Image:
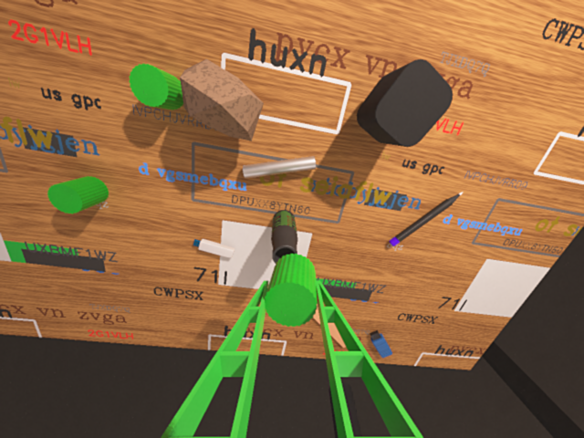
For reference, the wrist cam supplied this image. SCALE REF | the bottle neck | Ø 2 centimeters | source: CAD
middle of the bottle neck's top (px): [285, 256]
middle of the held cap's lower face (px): [294, 272]
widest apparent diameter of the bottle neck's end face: 26 px
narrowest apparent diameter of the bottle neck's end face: 22 px
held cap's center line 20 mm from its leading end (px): [291, 292]
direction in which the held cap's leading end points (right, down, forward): [0.08, -0.29, 0.95]
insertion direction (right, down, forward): [-0.05, -0.39, 0.92]
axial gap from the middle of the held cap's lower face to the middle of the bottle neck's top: 29.7 mm
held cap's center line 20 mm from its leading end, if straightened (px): [296, 295]
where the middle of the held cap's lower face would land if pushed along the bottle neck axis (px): [292, 248]
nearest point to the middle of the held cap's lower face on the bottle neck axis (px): [285, 282]

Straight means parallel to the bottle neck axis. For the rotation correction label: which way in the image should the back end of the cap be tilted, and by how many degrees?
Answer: Right, 7°

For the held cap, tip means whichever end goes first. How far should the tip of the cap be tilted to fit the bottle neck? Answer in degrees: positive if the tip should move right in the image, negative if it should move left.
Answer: -7°

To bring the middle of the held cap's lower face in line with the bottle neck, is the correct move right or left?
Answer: left

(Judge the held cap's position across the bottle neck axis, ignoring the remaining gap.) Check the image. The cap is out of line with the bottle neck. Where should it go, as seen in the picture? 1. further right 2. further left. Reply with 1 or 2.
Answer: 2

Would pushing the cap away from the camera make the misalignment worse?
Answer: No

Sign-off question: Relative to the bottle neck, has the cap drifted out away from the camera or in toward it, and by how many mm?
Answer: In toward the camera, 7.4 mm

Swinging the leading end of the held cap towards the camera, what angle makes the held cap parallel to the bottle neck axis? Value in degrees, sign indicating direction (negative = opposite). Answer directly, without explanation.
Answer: 6
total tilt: 10 degrees
